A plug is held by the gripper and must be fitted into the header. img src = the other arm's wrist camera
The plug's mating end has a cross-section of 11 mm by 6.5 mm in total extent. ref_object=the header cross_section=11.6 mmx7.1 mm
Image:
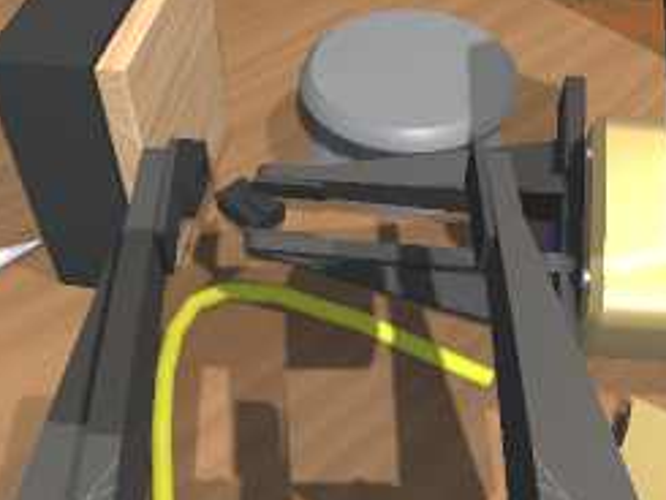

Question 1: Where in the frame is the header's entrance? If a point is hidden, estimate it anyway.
(200, 179)
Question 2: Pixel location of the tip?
(229, 192)
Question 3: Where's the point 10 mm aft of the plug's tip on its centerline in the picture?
(251, 208)
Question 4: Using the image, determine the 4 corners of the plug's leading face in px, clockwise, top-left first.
(213, 193), (242, 175), (243, 191), (216, 209)
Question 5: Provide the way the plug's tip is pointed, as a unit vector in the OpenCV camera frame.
[-0.72, -0.42, 0.55]
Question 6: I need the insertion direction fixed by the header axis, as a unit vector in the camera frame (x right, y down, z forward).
[-0.99, -0.08, 0.14]
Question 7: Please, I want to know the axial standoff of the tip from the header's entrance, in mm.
8.0
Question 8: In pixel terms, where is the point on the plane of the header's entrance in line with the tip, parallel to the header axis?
(203, 190)
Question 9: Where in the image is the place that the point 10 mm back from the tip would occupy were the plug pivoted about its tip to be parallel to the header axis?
(261, 195)
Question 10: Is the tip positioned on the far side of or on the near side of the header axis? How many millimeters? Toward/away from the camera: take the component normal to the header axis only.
Can't tell exactly from this view: probably between 6.0 mm to the near side and 7.0 mm to the far side. I'd look again from closer, or from another side.
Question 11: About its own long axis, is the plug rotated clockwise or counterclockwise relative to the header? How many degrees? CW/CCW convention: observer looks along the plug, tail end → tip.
Hard to tell from this view: somewhere between 25° clockwise and 10° counterclockwise. A closer look or another angle would help.
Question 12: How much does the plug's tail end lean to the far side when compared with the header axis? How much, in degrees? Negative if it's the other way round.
-26
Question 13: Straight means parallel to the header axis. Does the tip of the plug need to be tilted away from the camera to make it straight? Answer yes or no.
no
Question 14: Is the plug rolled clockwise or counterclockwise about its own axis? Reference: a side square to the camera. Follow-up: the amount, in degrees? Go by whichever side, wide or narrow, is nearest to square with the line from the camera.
Unclear from this view: somewhere between 54° clockwise and 19° clockwise. I'd look again from closer, or from another side.
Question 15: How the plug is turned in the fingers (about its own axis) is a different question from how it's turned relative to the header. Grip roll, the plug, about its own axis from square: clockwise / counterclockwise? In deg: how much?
Hard to tell from this view: probably between 45° clockwise and 10° clockwise. I'd look again from closer, or from another side.
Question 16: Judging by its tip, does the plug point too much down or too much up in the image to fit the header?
up
